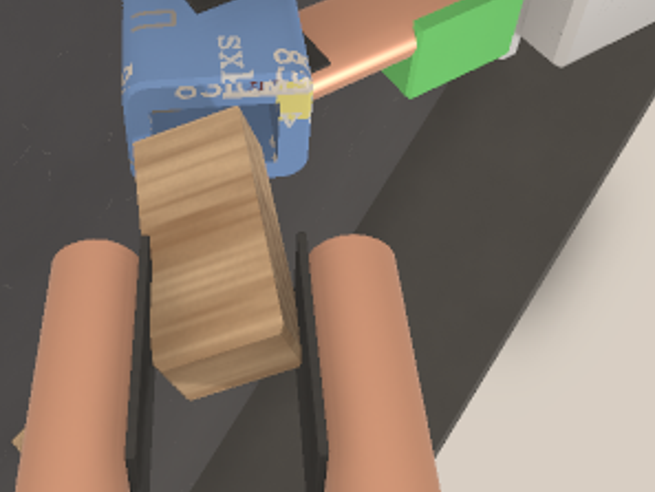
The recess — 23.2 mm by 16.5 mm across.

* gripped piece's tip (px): (197, 141)
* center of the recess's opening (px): (215, 137)
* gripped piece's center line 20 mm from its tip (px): (213, 239)
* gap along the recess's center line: 5.2 mm
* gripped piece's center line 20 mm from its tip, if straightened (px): (204, 240)
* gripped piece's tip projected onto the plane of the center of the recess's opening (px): (196, 118)
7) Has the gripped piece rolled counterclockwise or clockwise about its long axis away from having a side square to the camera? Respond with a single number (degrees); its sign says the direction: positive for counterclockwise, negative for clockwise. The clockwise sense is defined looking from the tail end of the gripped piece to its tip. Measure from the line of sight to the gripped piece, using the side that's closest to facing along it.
+16
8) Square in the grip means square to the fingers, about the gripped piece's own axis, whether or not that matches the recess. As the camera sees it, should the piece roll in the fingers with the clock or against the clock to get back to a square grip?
with the clock
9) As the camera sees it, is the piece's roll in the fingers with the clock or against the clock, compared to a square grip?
against the clock
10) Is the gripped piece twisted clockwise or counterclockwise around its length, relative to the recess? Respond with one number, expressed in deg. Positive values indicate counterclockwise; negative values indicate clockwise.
+20
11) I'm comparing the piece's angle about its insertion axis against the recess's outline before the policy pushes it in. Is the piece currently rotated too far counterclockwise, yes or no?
Yes.
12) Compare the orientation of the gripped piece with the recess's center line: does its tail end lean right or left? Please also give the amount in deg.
4° right
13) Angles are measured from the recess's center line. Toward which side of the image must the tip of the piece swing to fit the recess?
Right
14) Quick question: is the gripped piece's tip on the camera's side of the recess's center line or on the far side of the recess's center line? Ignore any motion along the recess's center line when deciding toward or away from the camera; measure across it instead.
camera's side
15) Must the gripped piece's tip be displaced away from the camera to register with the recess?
yes
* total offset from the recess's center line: 6.4 mm
